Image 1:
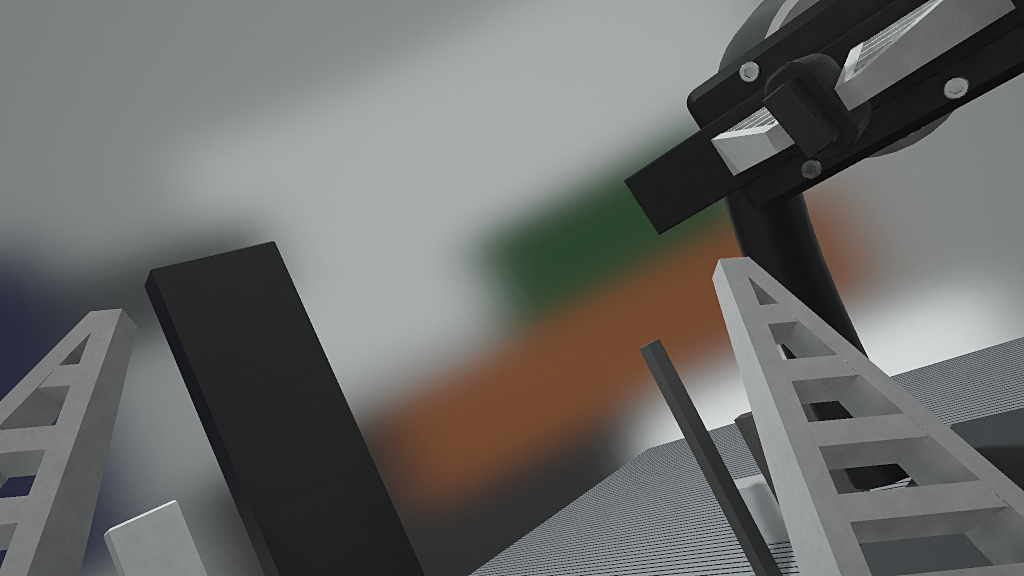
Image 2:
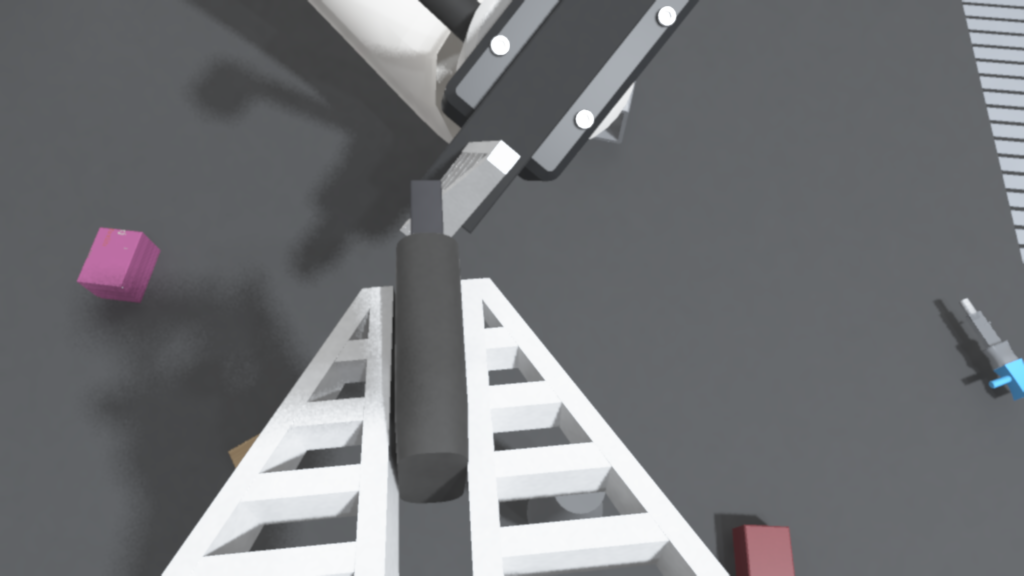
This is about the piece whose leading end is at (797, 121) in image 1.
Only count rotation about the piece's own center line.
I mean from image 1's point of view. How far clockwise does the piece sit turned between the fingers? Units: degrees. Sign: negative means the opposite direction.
-7.2
